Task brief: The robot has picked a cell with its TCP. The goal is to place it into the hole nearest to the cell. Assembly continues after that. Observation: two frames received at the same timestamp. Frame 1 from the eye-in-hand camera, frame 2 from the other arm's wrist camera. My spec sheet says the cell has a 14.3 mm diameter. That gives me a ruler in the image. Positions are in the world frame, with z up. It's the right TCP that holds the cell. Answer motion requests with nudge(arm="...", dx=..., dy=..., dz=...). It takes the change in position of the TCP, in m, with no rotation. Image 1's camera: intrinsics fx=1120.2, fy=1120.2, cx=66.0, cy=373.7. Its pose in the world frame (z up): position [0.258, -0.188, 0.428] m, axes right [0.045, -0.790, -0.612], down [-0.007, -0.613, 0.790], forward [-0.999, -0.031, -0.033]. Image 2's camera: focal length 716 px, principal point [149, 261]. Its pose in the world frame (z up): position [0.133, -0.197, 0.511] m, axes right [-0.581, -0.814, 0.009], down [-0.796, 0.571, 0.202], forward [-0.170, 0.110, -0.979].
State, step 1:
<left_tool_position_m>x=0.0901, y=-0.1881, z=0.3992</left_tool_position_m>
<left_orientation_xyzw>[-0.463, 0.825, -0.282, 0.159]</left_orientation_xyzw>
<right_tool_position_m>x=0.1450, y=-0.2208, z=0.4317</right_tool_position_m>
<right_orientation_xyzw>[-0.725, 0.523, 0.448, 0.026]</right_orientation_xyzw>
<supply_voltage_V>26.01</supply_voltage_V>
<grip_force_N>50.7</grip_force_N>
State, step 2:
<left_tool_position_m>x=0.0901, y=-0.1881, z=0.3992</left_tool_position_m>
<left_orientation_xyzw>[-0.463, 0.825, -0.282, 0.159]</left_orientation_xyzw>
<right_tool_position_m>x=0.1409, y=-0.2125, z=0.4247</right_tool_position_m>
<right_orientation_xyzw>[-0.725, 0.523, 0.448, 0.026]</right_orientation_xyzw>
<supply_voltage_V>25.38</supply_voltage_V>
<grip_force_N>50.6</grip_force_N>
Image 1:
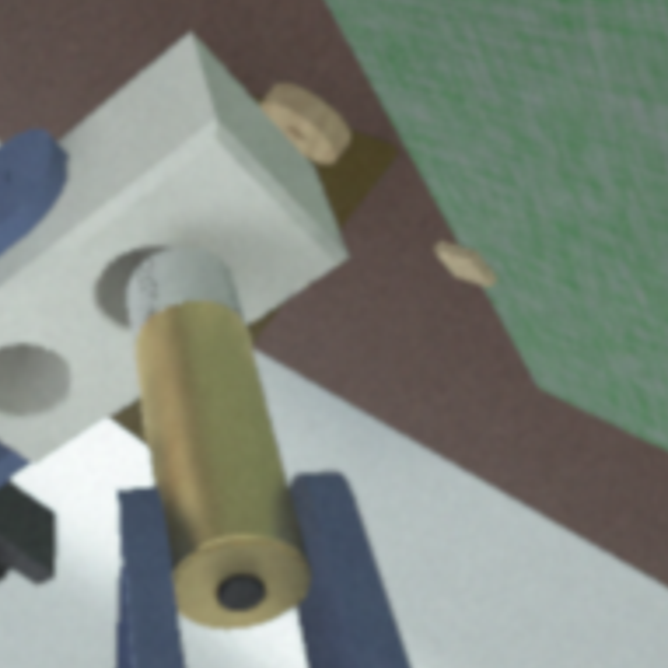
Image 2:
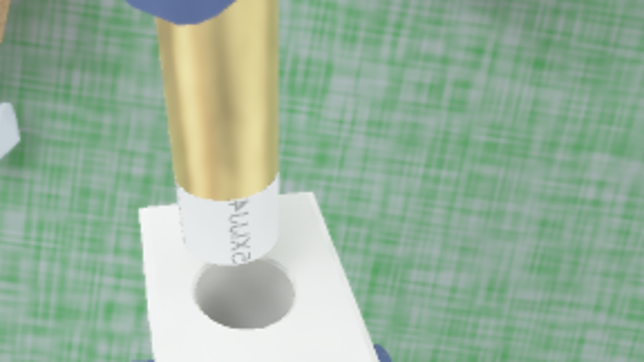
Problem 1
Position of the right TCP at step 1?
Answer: x=0.1450, y=-0.2208, z=0.4317

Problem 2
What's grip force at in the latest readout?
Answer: 50.6 N

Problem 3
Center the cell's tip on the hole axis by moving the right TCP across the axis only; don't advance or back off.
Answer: nudge(arm="right", dx=-0.0034, dy=0.0002, dz=0.0048)
